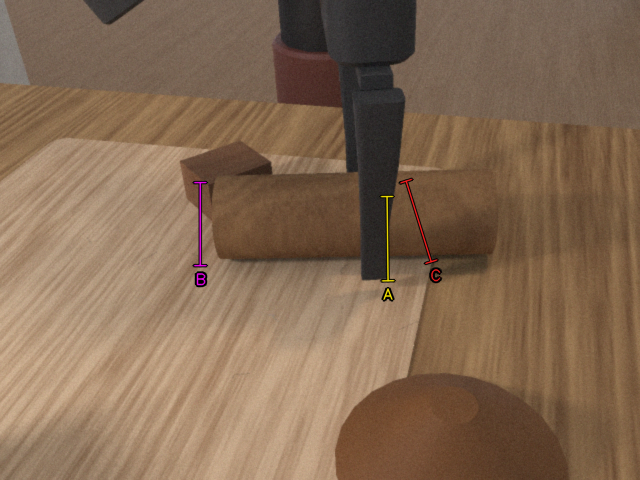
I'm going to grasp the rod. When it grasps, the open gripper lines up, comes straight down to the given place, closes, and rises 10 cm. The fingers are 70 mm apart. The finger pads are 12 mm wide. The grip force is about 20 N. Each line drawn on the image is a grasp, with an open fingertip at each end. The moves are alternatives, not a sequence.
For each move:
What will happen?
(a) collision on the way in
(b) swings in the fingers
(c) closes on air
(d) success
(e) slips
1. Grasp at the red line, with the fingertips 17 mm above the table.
d
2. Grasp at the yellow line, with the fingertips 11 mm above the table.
d
